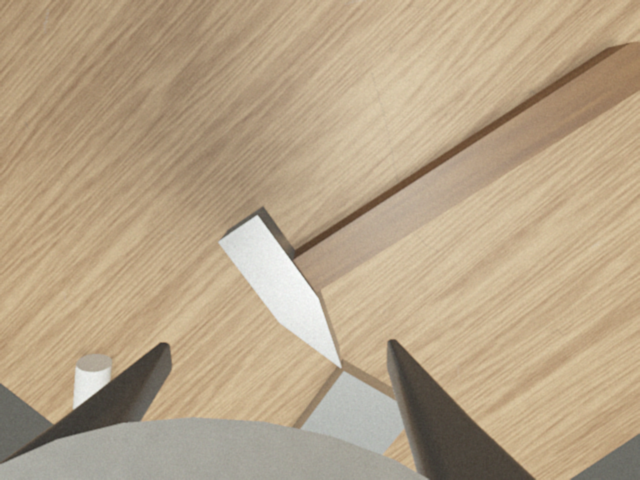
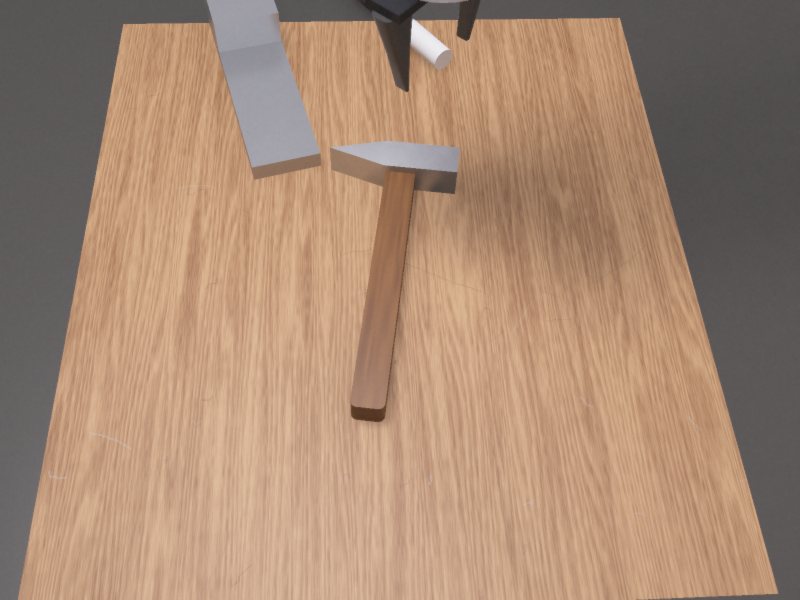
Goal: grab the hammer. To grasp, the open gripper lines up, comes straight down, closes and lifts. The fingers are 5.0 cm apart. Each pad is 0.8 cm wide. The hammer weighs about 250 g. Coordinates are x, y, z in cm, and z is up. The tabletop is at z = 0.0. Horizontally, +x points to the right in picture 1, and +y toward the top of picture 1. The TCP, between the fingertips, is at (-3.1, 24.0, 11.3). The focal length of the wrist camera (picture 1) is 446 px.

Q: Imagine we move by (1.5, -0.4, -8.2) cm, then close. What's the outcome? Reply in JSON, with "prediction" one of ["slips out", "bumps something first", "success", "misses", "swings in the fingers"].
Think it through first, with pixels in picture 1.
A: Open fingertips: (272, 259) and (393, 257)
Their height above the table: 3.1 cm
Way in: clear.
Between the pads: nothing. They close 1.0 cm short of it.
Answer: {"prediction": "misses"}

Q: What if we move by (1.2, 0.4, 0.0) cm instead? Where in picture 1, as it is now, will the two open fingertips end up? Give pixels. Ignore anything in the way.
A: (220, 339) and (437, 336)

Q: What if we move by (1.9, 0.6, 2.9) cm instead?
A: (229, 413) and (530, 409)

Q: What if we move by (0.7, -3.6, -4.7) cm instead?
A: (241, 377) and (381, 375)
